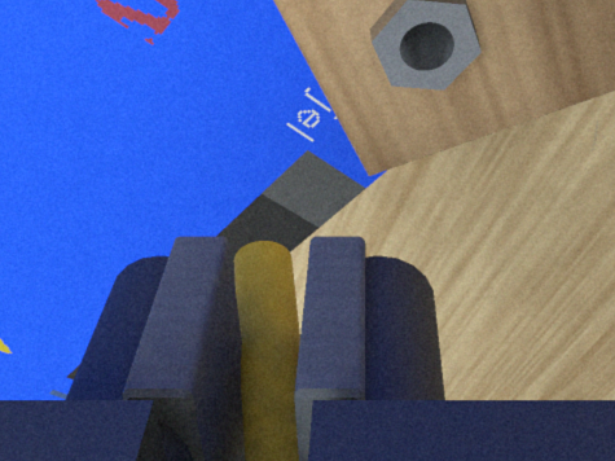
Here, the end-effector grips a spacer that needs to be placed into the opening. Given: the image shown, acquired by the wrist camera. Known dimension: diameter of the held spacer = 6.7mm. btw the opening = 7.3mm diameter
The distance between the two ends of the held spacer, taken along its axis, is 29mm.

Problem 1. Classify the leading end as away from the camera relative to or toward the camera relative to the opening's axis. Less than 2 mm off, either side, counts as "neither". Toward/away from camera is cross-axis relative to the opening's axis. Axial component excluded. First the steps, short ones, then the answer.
Leading end at (263, 261), opening at (426, 47)
Gap along the axis ≈ 32.2 mm
Pushed straight in, it lands at (265, 84)
Its miss has a component of 25.4 px away from the camera
Scale that way ≈ 6.41 px/mm
Offset = 25.4 / 6.41 = 4.0 mm
Answer: Away
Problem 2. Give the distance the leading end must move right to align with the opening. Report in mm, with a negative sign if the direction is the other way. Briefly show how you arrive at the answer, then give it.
Leading end at (263, 261), opening at (426, 47)
Gap along the axis ≈ 32.2 mm
Pushed straight in, it lands at (265, 84)
Its miss has a component of 164.1 px left
Scale that way ≈ 7.39 px/mm
Offset = 164.1 / 7.39 = 22.2 mm
Answer: 22.2
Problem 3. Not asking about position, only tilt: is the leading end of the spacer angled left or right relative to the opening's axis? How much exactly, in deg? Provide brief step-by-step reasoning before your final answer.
Leading end at (263, 261)
20 mm back along its center line: (274, 405)
If it were straight, that would be at (261, 406)
The difference has a component of 13.3 px right
At about 9.68 px/mm, that's 13.3 / 9.68 = 1.4 mm
Its rear end leans asin(1.4 / 20) = 4° that way, so its leading end points left
Answer: Left, 4 deg
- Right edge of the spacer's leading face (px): (291, 257)
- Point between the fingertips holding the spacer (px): (278, 340)
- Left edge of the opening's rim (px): (399, 49)
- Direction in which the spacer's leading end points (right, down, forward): [-0.13, -0.83, 0.54]
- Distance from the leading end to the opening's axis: 22.6 mm
